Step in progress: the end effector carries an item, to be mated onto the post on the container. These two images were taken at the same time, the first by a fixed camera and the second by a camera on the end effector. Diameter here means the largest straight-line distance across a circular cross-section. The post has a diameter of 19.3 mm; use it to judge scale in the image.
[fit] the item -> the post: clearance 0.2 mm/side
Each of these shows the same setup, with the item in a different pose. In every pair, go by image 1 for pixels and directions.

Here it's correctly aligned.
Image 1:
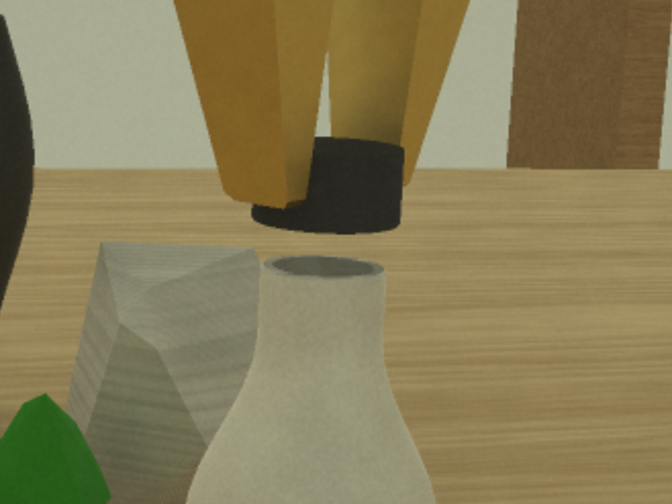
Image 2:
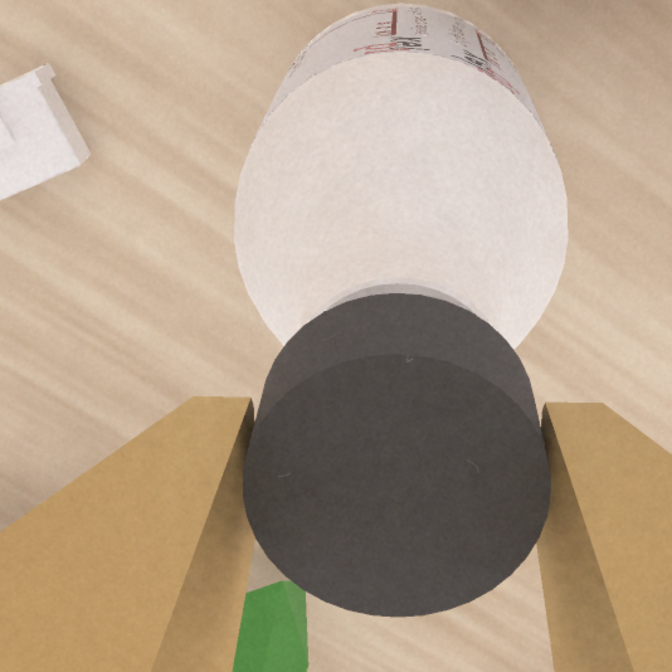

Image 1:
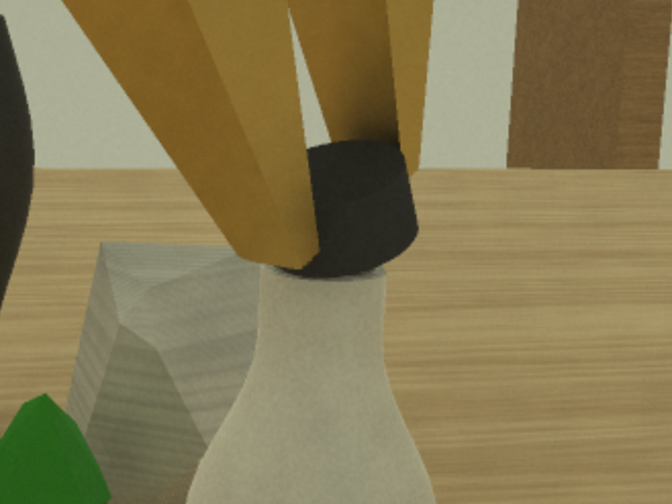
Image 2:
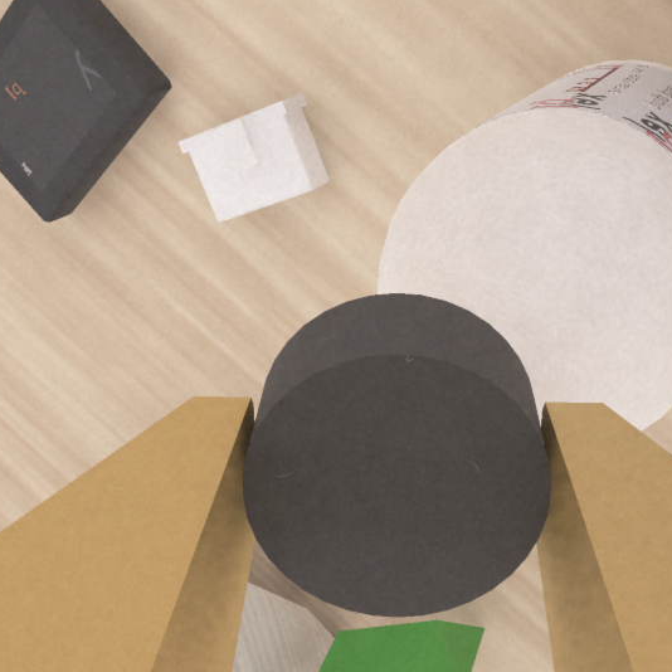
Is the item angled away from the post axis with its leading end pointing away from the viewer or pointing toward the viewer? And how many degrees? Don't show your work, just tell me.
away, 17.2°
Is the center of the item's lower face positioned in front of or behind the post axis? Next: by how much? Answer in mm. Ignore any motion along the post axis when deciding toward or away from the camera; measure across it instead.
in front, 1.9 mm
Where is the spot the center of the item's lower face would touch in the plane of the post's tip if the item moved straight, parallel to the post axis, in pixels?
(343, 269)
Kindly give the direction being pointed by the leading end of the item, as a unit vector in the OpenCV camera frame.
[0.20, 0.85, 0.49]

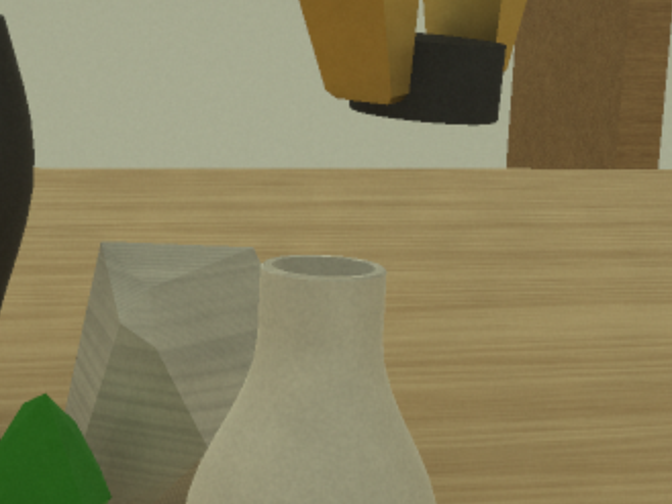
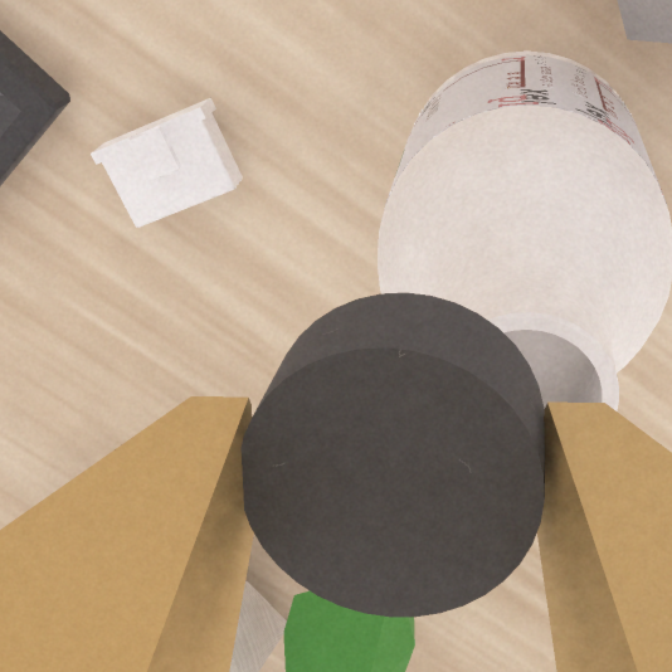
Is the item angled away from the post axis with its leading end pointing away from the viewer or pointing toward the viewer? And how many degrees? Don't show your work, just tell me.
toward, 0.1°
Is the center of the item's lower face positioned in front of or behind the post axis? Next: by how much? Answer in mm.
behind, 3.3 mm
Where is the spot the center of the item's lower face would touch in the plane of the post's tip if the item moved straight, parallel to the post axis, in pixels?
(413, 266)
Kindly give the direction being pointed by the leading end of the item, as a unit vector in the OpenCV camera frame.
[-0.09, 0.97, 0.22]
